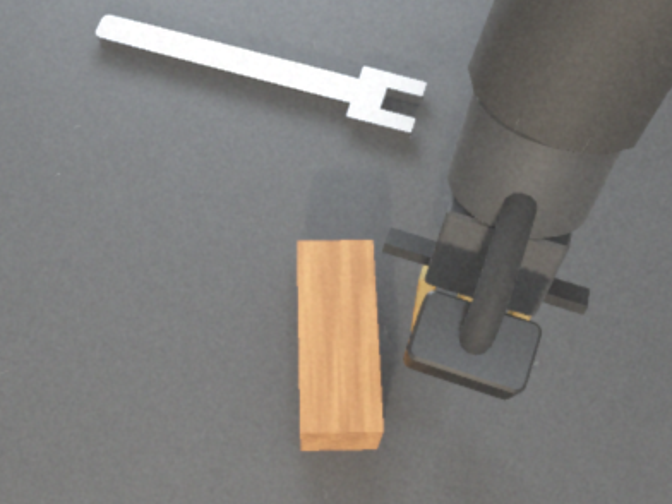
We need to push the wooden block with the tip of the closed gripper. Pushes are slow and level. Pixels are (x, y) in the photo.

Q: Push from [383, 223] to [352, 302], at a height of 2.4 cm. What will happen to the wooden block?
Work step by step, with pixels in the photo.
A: In the photo, it goes mostly down.
The center of mass is at [336, 345].
The push's line passes through the center of mass.
Pushing down, through the center of mass, slides it with almost no turn.
Answer: It slides along with almost no turn.
